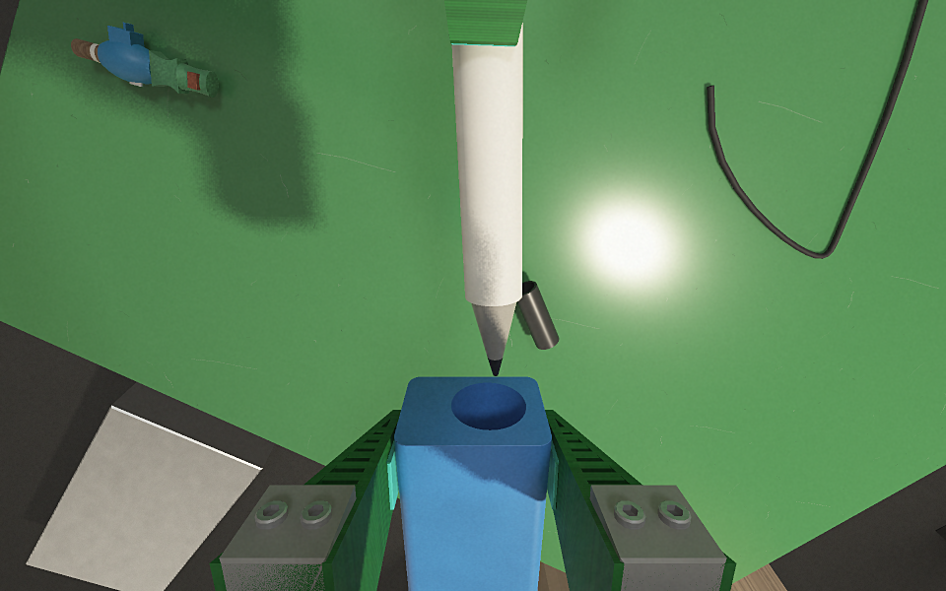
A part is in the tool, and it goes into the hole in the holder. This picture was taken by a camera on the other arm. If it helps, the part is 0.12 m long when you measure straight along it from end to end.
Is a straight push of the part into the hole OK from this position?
No. Swing the part's back end 3° to the right, pivoting on its leading end. Shift the part 2.0 mm to the left and 13.2 mm toward the viewer. Then push it straight in.
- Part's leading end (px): (495, 374)
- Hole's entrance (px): (488, 404)
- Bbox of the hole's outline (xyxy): [451, 382, 526, 429]
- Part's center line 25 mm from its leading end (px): (493, 304)
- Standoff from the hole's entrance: 1.8 mm
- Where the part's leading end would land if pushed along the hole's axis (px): (495, 379)
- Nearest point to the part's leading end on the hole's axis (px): (488, 399)
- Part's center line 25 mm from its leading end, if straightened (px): (497, 305)
